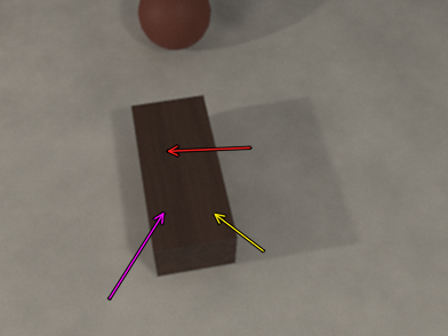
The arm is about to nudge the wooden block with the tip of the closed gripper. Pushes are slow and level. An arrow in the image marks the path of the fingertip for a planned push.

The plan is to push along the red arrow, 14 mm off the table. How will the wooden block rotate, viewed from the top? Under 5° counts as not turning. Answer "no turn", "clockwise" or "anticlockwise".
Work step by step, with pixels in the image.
The push goes from (250, 147) to (168, 151).
In the image, it goes mostly left.
The center of mass is at (181, 181).
The push's line passes above the center of mass.
Pushing left, above the center of mass, turns it counterclockwise.
Answer: anticlockwise
